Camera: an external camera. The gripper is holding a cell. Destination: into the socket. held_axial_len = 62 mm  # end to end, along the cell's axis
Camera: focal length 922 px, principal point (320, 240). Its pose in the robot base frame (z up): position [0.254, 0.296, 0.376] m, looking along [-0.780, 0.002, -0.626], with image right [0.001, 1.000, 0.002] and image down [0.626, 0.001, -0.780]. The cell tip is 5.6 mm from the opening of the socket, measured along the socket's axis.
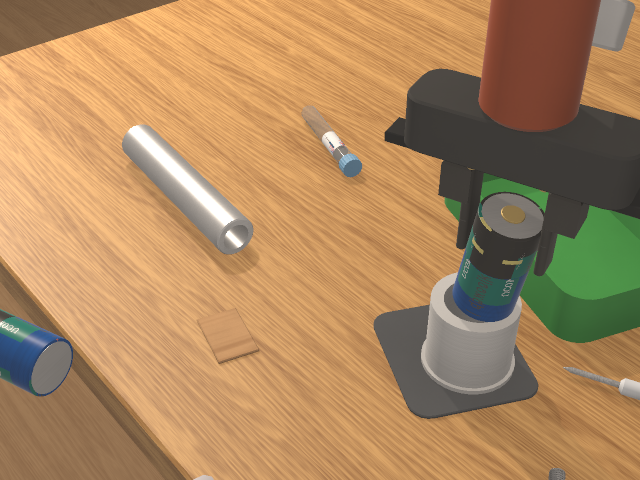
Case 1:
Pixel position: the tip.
(483, 297)

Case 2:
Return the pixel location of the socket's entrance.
(476, 300)

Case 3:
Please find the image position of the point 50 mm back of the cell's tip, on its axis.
(507, 231)

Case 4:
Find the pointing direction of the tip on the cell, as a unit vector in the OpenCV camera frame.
[-0.10, 0.68, 0.73]

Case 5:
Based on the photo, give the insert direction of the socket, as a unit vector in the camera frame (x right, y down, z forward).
[0.00, 0.78, 0.63]

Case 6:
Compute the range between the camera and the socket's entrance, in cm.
49.4 cm

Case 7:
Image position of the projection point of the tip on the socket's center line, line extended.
(477, 292)

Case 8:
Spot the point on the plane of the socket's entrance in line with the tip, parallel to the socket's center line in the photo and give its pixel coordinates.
(482, 305)

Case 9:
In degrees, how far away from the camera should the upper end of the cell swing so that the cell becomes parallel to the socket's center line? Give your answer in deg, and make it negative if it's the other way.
6.7

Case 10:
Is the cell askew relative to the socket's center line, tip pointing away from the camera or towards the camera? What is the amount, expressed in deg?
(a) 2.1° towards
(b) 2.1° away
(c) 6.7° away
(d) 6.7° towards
c

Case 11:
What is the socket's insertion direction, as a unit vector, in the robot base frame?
[0.00, 0.00, -1.00]

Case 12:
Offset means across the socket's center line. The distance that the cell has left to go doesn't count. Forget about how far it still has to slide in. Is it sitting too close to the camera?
Yes

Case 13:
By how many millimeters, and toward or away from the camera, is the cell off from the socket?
2.9 mm toward the camera.

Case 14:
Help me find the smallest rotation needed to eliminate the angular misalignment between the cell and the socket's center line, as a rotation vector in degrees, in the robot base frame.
[5, -8, 0]

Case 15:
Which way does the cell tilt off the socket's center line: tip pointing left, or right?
left

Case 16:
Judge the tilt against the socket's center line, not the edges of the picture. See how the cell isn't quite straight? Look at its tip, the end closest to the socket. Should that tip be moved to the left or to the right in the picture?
Right

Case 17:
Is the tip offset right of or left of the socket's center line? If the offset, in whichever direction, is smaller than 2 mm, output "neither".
right

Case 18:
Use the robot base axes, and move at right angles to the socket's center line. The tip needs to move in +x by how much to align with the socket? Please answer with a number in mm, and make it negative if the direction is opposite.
-3.7

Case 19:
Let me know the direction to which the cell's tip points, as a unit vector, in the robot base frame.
[-0.14, -0.09, -0.99]
